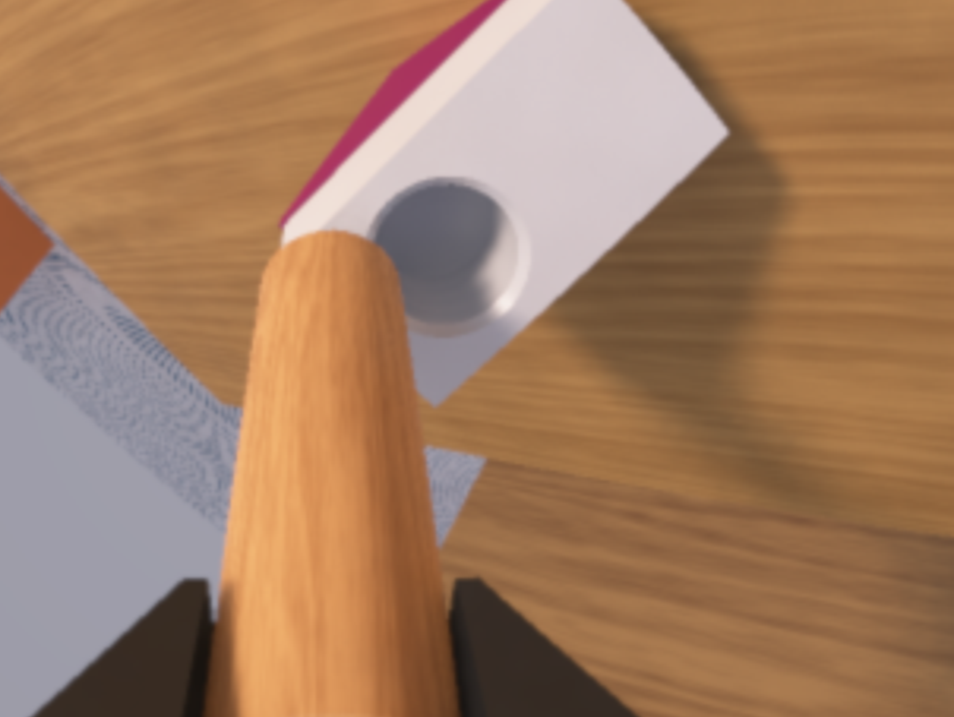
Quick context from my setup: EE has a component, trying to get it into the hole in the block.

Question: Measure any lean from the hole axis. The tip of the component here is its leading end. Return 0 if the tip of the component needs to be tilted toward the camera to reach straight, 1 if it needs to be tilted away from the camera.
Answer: 1
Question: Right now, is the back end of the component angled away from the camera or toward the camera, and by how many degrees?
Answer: Away from the camera, 7 degrees
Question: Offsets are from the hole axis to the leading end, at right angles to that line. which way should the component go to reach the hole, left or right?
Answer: right
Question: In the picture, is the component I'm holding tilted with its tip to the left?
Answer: No
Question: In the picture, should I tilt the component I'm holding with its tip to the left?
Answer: Yes
